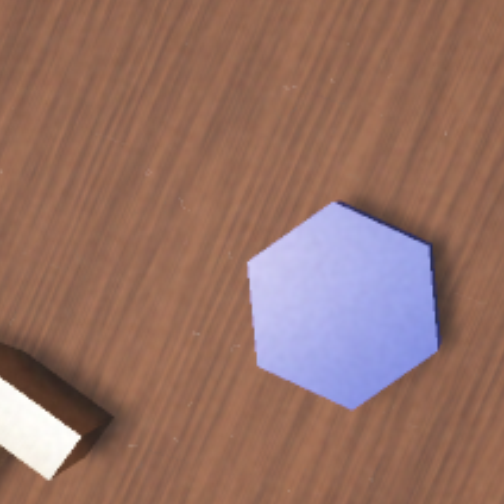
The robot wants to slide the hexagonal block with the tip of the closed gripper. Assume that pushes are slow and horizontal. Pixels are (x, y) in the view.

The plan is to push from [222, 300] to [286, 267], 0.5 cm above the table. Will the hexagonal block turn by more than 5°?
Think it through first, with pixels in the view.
In the view, it goes mostly right.
The center of mass is at [346, 303].
The push's line passes above the center of mass.
Pushing right, above the center of mass, turns it clockwise.
Answer: Yes
